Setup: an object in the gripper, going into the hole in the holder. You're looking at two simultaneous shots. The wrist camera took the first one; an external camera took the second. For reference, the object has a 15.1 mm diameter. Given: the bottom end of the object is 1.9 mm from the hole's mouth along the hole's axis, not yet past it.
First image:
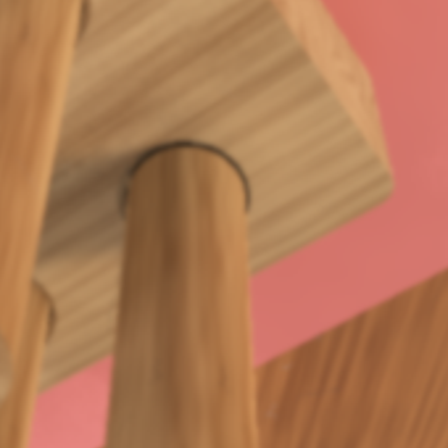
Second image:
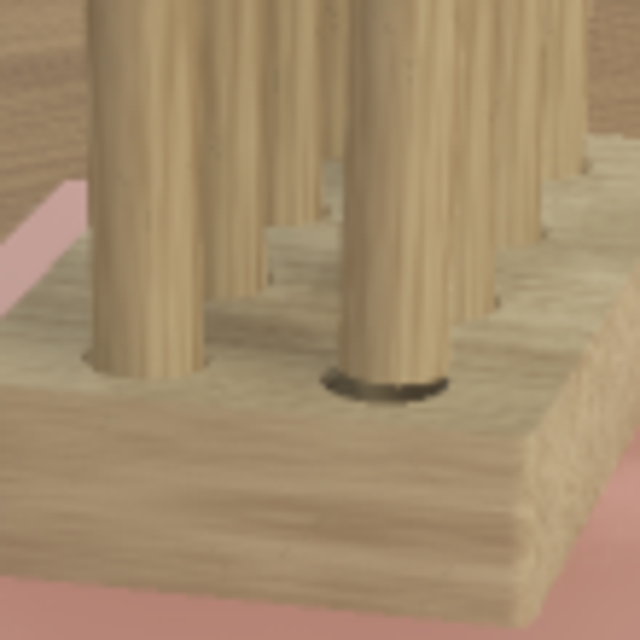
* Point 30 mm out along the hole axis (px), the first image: [180, 345]
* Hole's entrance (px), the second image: [385, 381]
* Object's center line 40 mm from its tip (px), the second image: [403, 83]
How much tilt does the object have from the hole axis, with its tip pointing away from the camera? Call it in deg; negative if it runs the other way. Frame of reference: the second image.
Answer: -1
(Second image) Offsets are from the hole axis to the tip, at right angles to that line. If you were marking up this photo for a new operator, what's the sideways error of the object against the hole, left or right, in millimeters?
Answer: Right, 1.1 mm
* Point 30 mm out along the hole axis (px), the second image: [386, 171]
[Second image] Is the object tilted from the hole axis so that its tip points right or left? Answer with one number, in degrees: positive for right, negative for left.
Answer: -1
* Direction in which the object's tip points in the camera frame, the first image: [0.03, -0.66, 0.75]
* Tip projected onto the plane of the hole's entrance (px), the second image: [393, 380]
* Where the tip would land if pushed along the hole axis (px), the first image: [186, 191]
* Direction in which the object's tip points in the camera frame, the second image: [-0.08, 0.92, 0.38]
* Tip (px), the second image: [393, 366]
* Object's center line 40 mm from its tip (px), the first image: [181, 401]
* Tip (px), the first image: [186, 199]
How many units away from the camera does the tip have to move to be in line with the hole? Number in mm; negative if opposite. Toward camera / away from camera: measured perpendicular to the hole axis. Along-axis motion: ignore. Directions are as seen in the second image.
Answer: -0.4
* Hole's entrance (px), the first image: [183, 198]
